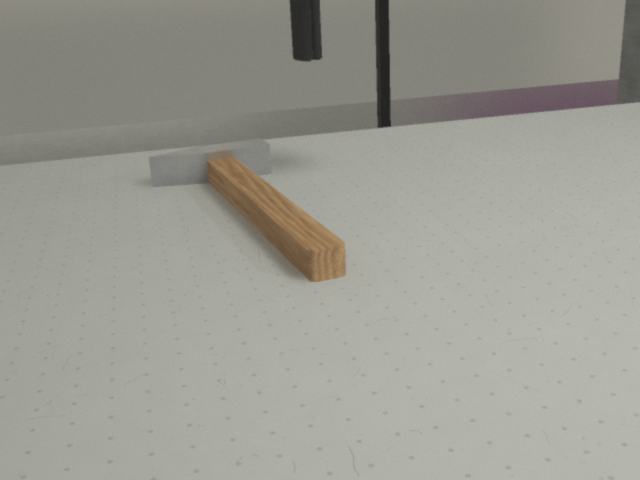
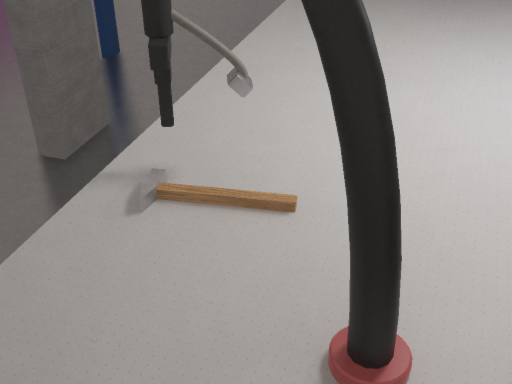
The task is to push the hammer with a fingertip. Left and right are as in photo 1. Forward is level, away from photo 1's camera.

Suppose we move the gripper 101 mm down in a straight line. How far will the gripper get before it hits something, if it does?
About 86 mm
